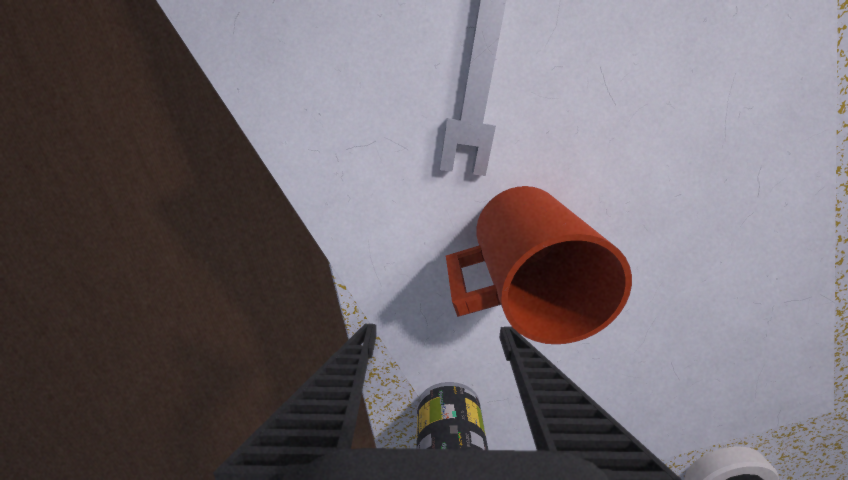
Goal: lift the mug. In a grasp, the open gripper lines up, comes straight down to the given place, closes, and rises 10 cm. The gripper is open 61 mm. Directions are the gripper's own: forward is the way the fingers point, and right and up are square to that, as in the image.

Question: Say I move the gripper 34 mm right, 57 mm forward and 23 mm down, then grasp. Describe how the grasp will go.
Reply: A finger hits the mug on the way in.

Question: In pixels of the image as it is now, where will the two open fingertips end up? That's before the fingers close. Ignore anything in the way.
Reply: (438, 304) and (528, 305)

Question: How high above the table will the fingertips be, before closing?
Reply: 65 mm

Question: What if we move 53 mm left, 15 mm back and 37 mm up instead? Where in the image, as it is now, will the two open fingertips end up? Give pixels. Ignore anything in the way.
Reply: (238, 278) and (388, 281)

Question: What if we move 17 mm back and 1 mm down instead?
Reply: (371, 355) and (507, 357)

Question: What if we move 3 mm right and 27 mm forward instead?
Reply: (388, 298) and (495, 300)

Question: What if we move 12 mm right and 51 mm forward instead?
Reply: (405, 277) and (501, 279)

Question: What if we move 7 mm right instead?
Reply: (390, 329) and (513, 332)

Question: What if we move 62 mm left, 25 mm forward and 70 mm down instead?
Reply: (287, 391) and (382, 392)

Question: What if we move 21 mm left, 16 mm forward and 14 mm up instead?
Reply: (339, 286) and (456, 288)

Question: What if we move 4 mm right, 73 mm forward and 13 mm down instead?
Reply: (395, 277) and (481, 279)
